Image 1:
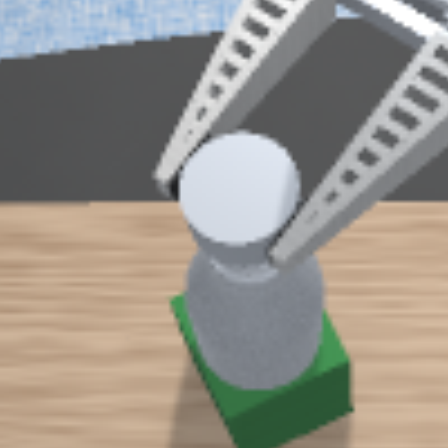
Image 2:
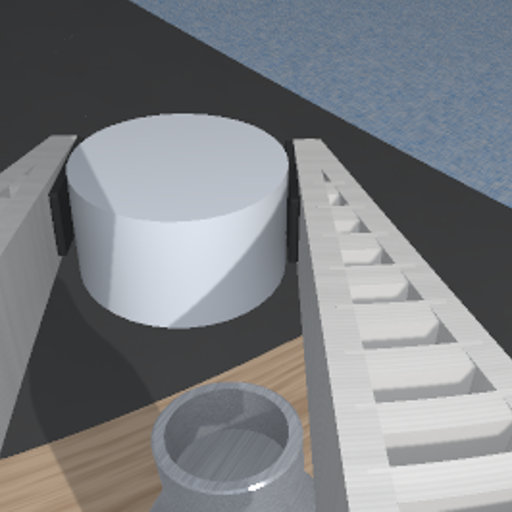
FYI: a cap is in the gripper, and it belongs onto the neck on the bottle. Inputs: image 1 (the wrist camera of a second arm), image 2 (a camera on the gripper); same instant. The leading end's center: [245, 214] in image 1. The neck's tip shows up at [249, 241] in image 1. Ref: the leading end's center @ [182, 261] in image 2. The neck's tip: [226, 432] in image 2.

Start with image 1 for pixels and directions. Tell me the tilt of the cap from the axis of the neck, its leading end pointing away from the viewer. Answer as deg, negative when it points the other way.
-2
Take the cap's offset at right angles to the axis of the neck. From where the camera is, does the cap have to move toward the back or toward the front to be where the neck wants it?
back
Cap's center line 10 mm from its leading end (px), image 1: [241, 198]
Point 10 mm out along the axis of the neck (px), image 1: [248, 230]
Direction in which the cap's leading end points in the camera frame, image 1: [0.00, 0.34, 0.94]
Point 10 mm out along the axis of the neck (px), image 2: [220, 397]
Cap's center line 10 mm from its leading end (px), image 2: [179, 204]
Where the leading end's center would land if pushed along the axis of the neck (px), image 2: [207, 416]
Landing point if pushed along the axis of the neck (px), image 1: [250, 258]
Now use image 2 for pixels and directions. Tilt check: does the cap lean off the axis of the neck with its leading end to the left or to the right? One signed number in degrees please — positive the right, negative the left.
-4
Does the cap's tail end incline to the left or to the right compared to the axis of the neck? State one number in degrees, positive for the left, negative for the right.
-4
